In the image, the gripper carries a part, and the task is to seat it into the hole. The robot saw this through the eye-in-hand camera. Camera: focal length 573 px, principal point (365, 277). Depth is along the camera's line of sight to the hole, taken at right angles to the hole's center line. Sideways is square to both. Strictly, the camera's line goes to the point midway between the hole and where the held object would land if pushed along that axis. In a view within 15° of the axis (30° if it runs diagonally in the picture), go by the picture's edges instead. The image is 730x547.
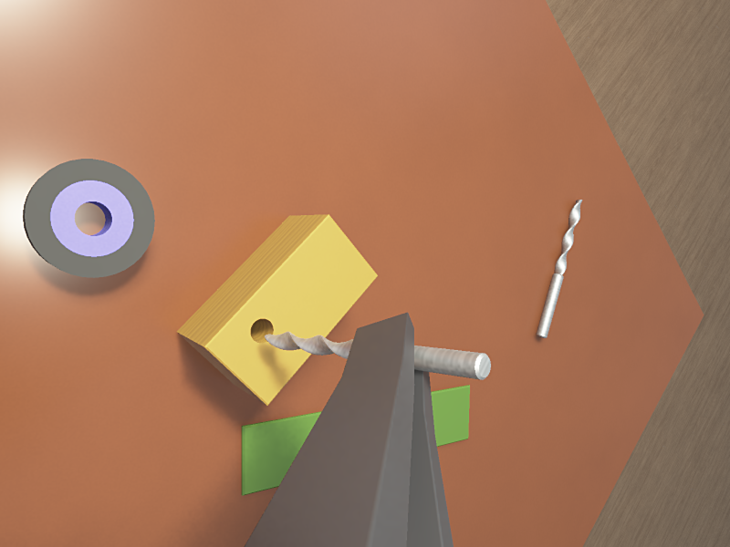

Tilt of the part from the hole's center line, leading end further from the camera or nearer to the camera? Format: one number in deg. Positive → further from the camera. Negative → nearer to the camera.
-9.3
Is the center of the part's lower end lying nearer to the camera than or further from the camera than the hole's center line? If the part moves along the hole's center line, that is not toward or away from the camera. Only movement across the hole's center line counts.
further
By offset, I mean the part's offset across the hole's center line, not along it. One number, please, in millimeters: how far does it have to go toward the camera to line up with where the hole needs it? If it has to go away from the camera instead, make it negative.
+0.7 mm
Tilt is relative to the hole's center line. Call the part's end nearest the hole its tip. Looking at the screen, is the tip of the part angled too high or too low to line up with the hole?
Too low
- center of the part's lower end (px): (271, 338)
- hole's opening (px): (262, 330)
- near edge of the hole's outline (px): (251, 326)
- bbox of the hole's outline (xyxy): [250, 318, 273, 343]
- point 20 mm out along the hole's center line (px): (293, 342)
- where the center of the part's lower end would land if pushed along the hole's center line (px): (262, 335)
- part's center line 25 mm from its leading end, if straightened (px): (314, 355)
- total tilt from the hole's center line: 12.4 degrees
